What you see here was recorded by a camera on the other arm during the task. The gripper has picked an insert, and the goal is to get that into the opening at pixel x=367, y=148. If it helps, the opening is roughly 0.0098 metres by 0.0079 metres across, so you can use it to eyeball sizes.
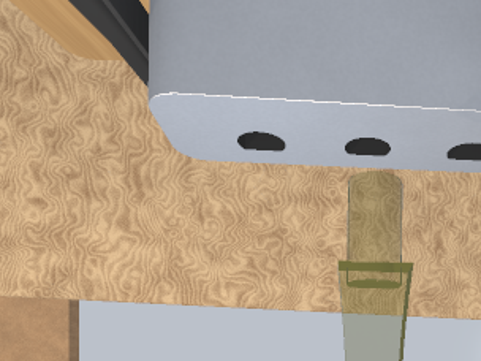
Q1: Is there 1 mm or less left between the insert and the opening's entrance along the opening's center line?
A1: no
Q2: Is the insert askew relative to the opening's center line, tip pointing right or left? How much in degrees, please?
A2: right, 1°
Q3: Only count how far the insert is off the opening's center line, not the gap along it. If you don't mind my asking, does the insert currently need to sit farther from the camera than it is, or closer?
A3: farther
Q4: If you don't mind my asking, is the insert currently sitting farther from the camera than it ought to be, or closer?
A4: closer
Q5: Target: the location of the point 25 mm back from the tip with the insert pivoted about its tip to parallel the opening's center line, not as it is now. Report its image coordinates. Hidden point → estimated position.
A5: [375, 336]
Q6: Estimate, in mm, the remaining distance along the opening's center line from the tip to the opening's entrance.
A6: 18 mm
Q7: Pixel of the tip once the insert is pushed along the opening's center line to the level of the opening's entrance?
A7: [375, 69]
